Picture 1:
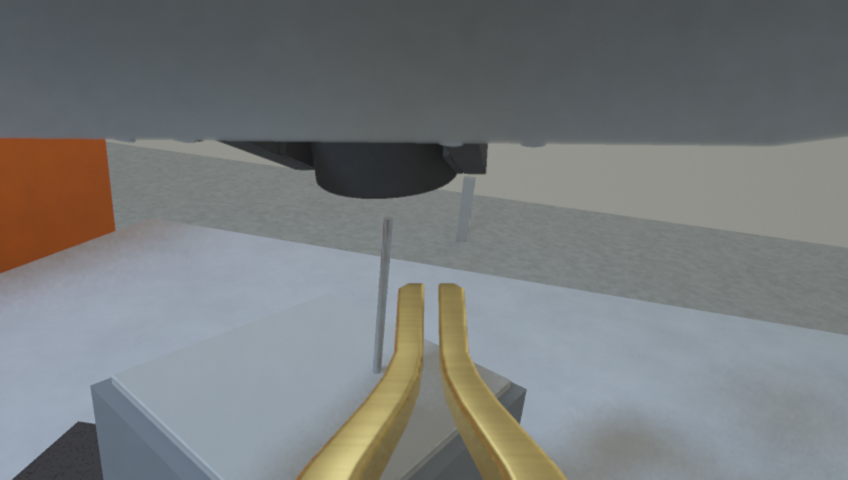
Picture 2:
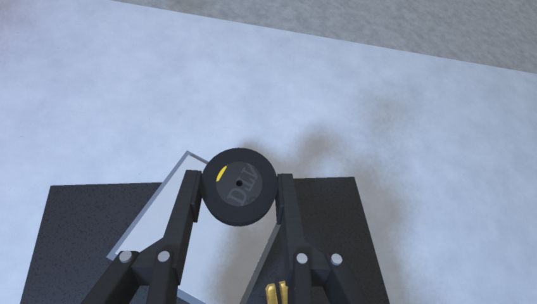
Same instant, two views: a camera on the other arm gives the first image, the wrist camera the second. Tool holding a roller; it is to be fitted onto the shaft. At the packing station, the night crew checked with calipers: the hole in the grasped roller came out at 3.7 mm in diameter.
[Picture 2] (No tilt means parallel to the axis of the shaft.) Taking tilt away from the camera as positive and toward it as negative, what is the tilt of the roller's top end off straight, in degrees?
-8°

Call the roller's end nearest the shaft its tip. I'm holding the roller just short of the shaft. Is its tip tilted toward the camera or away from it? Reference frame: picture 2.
Away from the camera.

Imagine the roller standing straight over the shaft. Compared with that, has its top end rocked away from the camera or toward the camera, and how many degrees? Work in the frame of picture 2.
Toward the camera, 8 degrees.

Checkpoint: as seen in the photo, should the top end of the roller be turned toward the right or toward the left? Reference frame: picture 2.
right

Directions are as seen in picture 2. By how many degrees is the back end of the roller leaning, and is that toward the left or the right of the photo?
5°, toward the left.

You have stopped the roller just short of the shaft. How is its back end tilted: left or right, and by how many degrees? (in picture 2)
Left, 5°

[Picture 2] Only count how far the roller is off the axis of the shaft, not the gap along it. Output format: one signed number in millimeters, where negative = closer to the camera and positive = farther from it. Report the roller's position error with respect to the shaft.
-5.5

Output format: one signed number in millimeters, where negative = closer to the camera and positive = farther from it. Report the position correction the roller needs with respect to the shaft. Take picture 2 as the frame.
5.5

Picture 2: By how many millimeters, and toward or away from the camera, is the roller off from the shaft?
5.5 mm toward the camera.
